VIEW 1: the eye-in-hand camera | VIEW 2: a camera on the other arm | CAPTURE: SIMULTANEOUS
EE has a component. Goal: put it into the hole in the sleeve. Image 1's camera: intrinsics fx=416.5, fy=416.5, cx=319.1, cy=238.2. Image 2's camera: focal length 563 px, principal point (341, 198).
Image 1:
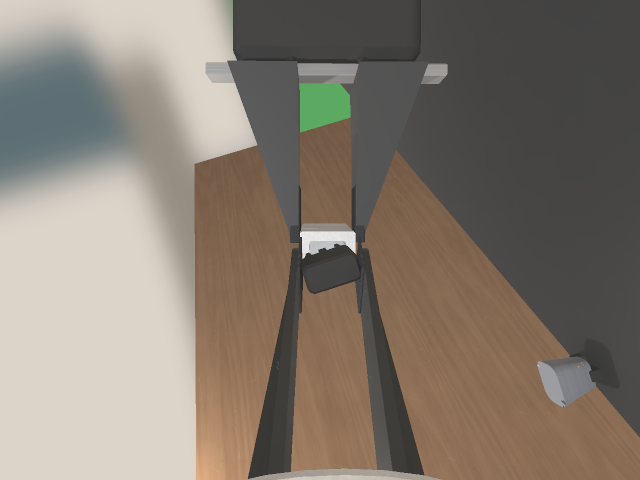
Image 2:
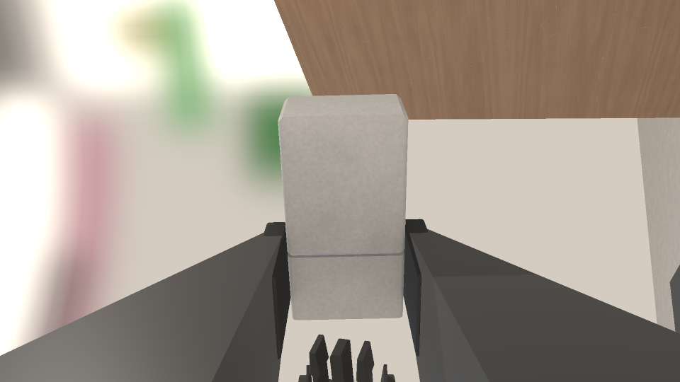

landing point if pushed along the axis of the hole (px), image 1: (323, 251)
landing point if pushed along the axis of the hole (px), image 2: (338, 296)
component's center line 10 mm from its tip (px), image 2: (342, 375)
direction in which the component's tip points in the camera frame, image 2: [-0.08, -0.90, -0.42]
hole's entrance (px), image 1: (327, 250)
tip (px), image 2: (339, 347)

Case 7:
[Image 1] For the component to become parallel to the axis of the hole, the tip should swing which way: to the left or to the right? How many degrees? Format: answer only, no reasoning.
right, 3°

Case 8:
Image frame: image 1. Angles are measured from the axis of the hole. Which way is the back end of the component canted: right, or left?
It's canted right.
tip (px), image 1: (324, 256)
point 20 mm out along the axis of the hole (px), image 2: (348, 358)
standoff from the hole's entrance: 16.4 mm
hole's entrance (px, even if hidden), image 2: (347, 297)

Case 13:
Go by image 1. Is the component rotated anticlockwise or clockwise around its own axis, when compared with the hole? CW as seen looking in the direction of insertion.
anticlockwise

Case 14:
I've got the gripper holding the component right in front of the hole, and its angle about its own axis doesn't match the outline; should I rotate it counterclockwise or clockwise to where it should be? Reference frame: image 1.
Rotate it 17° clockwise.
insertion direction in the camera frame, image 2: [-0.02, -0.91, -0.42]

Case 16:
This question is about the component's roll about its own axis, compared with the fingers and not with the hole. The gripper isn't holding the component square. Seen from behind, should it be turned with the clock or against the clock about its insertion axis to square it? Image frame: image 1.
It should be turned with the clock.

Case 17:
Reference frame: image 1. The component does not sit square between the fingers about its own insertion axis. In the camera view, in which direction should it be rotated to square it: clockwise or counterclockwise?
Clockwise
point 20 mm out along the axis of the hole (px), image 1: (329, 256)

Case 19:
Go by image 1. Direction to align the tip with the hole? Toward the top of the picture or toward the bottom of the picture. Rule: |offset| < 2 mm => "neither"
neither
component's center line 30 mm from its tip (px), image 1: (330, 269)

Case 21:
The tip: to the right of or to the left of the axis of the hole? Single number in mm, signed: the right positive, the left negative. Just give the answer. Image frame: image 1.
-2.2

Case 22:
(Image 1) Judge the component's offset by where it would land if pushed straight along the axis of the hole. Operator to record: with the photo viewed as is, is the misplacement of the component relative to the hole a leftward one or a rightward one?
Leftward
